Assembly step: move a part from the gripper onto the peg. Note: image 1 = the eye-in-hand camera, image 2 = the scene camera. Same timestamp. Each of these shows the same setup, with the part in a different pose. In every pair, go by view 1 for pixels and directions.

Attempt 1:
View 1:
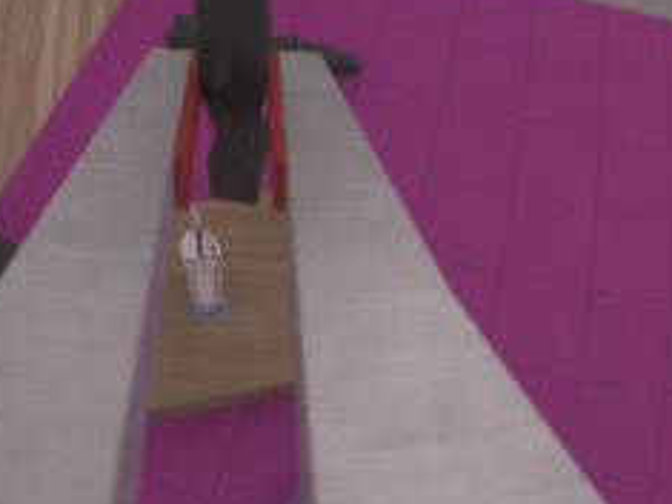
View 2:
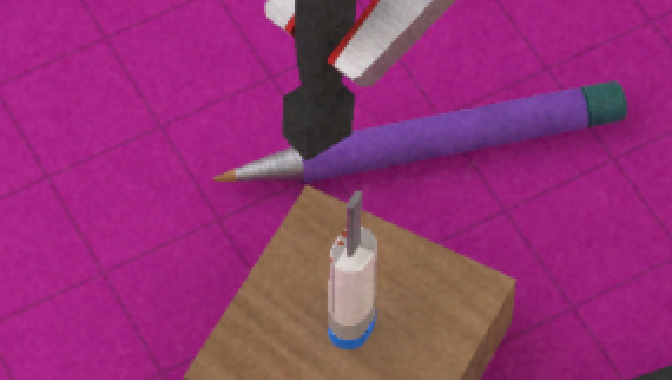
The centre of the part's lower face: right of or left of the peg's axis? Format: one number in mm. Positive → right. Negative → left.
10.0
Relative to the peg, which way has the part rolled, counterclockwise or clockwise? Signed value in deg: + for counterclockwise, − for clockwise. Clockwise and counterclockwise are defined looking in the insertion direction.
-24
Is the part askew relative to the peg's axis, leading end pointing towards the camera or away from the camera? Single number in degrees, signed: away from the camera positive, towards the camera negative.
2
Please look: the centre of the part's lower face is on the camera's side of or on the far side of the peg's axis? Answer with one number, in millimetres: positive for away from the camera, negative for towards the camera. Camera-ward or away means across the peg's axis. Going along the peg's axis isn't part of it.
0.9
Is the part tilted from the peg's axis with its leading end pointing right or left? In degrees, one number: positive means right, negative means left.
1
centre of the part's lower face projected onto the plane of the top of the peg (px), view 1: [240, 211]

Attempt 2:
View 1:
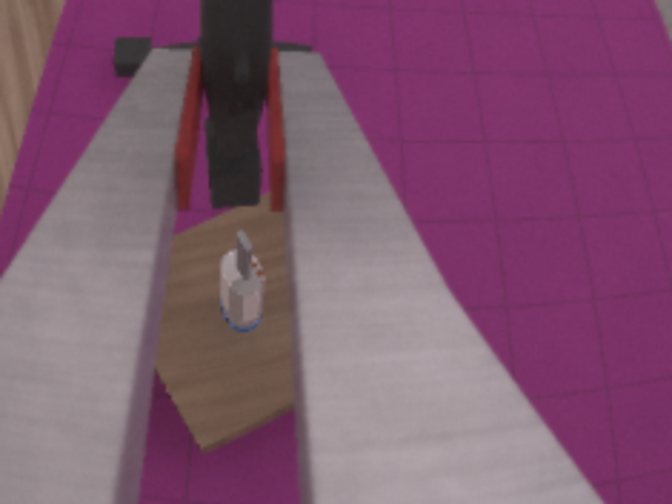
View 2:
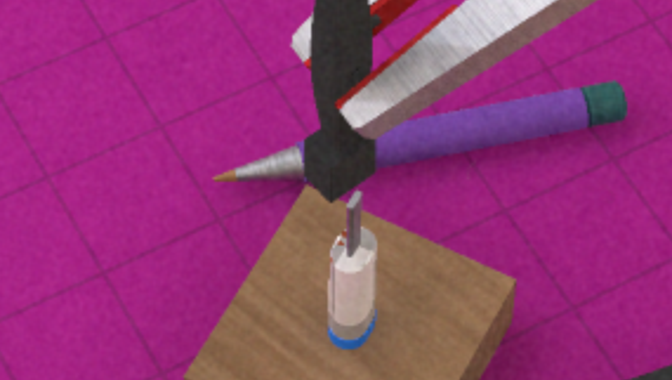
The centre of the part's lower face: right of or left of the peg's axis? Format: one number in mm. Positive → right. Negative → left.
-3.1
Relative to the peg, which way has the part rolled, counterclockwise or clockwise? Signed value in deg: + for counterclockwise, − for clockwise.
-23
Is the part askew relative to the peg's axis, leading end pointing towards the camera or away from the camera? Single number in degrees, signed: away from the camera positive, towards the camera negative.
0
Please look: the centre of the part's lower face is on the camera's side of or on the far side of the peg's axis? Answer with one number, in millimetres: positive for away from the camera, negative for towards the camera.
5.9
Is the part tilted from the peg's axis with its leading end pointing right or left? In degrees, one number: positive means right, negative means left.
0
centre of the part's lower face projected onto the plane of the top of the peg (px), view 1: [231, 216]
